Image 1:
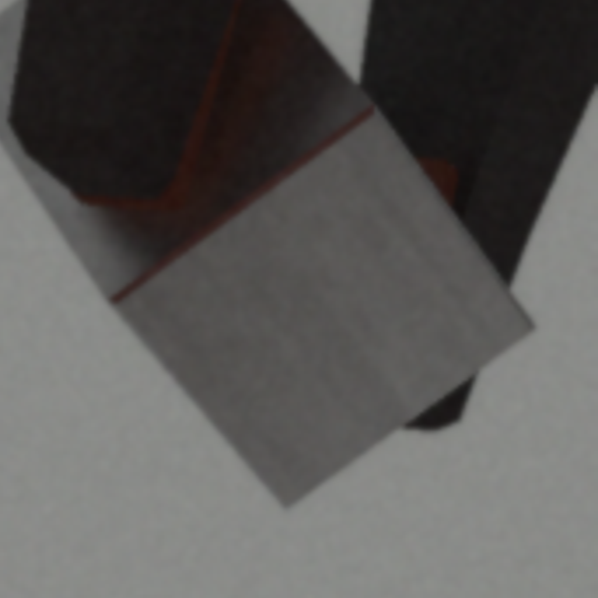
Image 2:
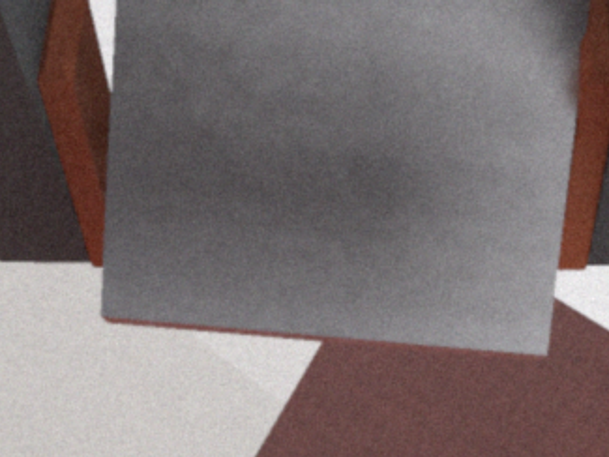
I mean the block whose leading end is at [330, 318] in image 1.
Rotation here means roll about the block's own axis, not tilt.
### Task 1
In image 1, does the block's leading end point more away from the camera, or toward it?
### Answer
toward
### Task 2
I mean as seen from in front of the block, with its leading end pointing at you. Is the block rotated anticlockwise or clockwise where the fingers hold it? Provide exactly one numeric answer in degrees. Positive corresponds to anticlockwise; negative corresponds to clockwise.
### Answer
-7
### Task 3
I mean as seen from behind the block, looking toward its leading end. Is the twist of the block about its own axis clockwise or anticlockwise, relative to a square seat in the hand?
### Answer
anticlockwise
